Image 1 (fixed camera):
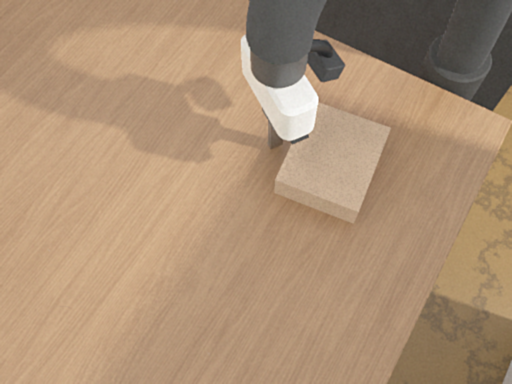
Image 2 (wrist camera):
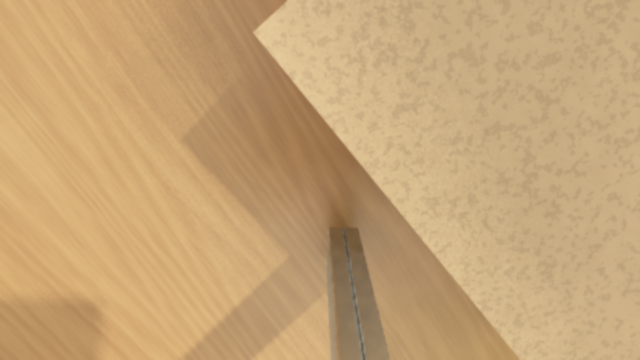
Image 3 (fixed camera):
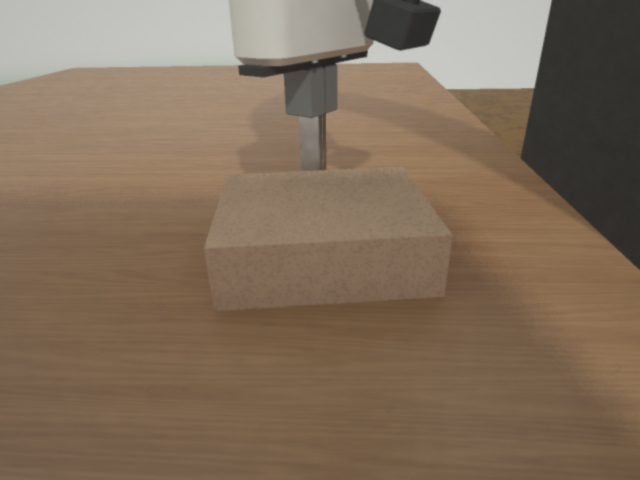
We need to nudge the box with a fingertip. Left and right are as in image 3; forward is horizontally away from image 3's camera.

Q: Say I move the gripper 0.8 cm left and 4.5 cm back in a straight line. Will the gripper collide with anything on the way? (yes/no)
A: yes
